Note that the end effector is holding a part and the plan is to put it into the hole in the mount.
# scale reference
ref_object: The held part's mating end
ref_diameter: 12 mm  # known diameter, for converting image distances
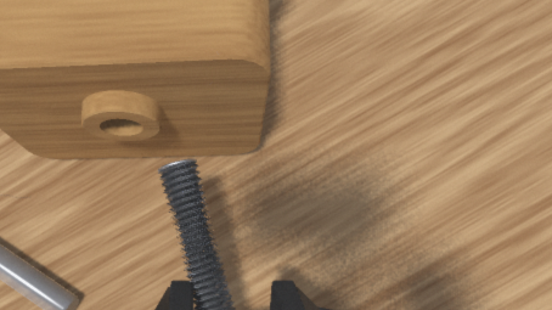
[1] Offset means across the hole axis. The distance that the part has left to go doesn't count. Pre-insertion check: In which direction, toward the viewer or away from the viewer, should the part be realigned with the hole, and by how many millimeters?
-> Away from the viewer, 2 mm
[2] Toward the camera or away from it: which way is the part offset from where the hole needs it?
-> Toward
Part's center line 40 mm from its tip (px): (212, 299)
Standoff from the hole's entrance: 11 mm
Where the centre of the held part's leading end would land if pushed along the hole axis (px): (177, 126)
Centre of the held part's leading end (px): (177, 164)
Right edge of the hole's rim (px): (143, 128)
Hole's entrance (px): (121, 127)
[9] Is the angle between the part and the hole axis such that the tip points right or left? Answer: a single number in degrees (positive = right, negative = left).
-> -15
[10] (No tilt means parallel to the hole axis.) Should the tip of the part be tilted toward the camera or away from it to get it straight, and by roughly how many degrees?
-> Away from the camera, 8°
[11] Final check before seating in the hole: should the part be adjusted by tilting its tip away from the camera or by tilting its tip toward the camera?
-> It should be adjusted by tilting its tip 8° away from the camera.
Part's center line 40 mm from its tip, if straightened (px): (176, 305)
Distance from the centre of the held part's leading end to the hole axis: 16 mm
